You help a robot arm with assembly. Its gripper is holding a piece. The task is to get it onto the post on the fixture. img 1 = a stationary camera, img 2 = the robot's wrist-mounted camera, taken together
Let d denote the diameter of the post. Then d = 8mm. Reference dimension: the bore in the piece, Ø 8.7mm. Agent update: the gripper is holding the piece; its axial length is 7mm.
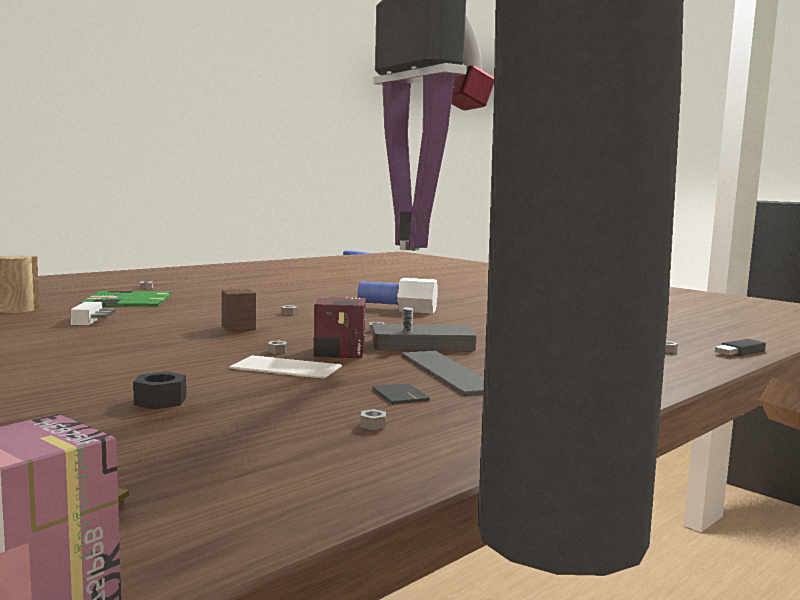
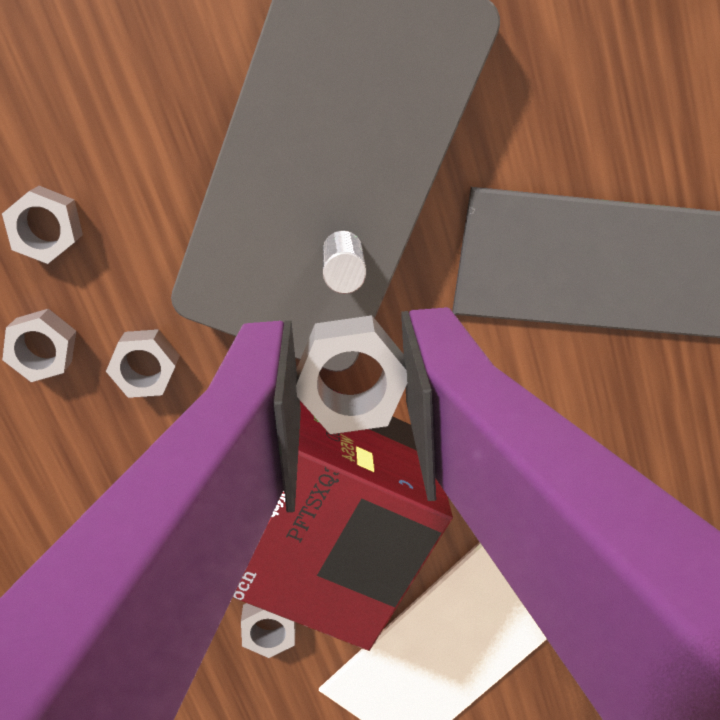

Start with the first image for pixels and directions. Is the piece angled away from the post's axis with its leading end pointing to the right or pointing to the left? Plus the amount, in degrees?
0.2° left

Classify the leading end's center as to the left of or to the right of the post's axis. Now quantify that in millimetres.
0.3 mm left

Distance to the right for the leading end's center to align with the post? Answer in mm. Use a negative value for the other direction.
0.3

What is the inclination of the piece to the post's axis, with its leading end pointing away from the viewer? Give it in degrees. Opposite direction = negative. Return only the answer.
-0.1
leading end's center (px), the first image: [409, 249]
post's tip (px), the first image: [407, 308]
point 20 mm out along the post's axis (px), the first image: [408, 282]
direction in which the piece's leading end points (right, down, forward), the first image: [-0.04, 0.99, 0.16]
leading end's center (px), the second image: [350, 364]
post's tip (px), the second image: [344, 273]
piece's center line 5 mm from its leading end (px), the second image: [351, 378]
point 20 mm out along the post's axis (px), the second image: [347, 307]
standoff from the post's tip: 44.6 mm
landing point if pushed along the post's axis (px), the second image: [343, 274]
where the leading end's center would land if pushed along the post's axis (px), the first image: [407, 308]
